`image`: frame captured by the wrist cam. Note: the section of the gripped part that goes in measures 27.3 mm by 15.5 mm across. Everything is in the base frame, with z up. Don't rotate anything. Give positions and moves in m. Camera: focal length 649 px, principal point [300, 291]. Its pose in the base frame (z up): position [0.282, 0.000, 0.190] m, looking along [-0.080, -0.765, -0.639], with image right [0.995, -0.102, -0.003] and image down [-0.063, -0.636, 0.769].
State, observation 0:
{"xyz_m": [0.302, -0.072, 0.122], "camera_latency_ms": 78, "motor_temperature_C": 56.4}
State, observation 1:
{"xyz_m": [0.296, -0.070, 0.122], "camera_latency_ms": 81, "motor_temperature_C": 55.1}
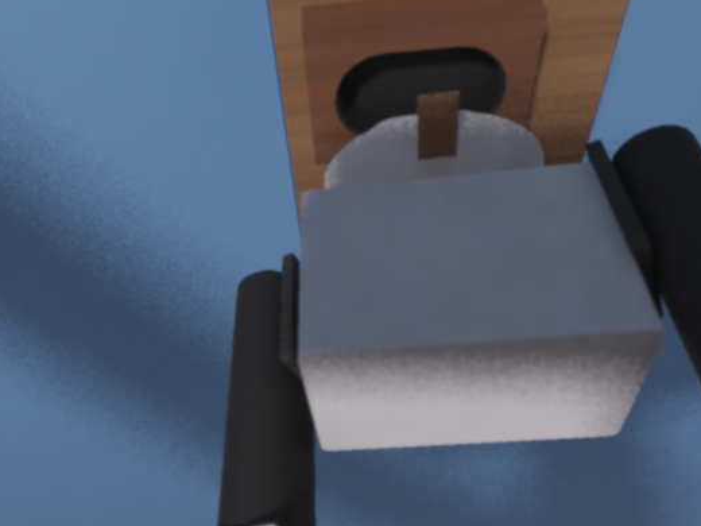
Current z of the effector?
0.122
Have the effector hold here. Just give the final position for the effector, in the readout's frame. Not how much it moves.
[0.296, -0.070, 0.122]
